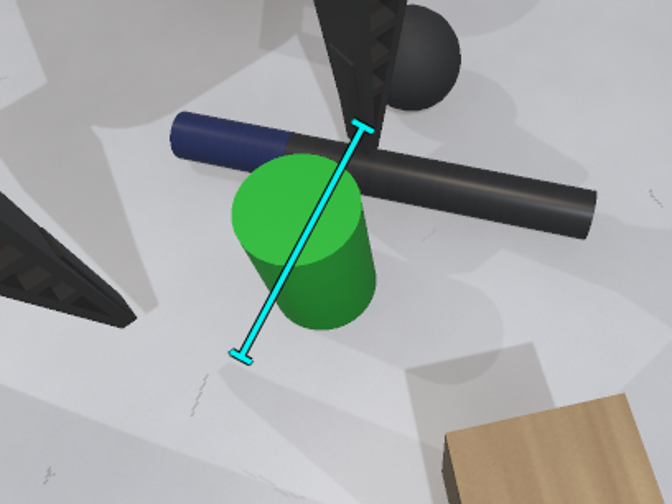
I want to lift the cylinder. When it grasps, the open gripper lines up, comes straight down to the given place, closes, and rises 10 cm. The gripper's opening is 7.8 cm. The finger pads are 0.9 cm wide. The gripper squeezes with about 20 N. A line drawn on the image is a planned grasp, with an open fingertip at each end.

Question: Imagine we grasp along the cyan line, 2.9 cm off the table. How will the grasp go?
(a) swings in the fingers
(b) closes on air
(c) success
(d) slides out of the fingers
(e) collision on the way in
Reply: c
